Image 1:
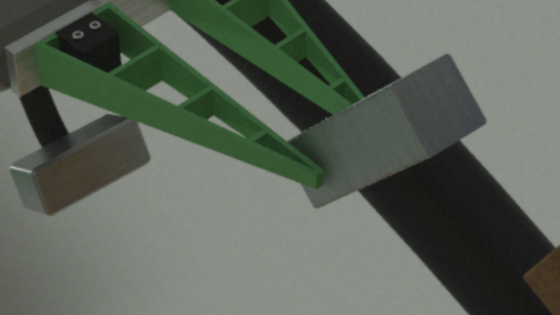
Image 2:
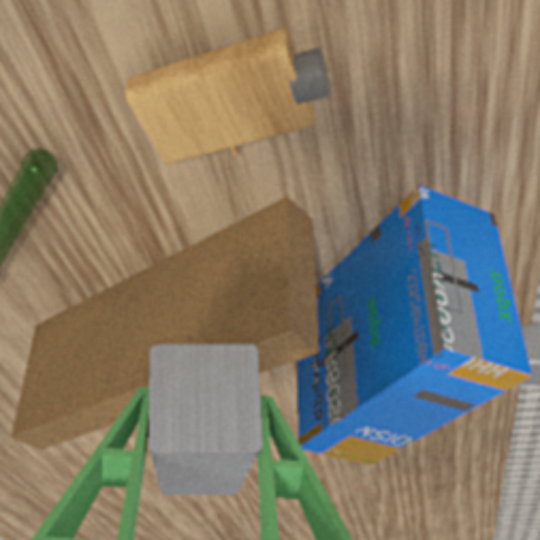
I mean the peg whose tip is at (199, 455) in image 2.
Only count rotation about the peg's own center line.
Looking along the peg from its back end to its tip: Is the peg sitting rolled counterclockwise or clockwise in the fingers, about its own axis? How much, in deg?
4° counterclockwise
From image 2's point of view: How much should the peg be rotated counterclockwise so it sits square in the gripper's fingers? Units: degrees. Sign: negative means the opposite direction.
-4
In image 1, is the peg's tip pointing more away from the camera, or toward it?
toward
